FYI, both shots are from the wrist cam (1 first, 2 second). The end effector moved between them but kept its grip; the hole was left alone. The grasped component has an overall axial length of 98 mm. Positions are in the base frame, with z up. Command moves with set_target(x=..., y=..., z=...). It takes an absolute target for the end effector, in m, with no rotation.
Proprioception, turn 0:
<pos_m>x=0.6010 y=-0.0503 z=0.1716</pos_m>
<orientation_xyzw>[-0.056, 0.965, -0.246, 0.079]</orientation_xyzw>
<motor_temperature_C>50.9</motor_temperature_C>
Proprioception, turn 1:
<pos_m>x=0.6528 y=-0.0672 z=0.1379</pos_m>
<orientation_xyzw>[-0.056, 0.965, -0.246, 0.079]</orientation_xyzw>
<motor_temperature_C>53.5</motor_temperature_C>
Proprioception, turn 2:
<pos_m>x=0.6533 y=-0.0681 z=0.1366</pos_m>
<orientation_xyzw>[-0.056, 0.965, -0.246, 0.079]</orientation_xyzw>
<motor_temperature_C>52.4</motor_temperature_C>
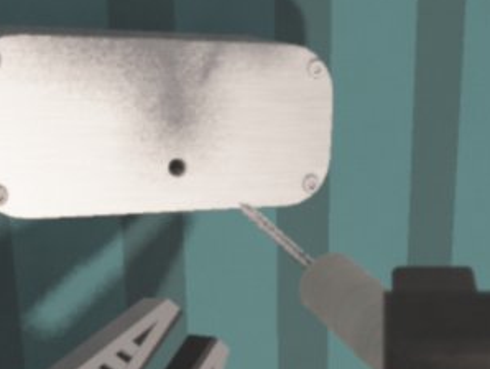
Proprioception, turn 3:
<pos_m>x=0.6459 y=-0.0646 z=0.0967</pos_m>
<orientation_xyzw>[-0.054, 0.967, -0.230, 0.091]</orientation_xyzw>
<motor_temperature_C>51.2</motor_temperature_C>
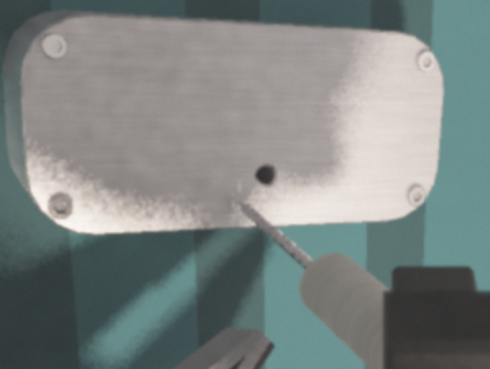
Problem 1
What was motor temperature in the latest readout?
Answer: 51.2 C
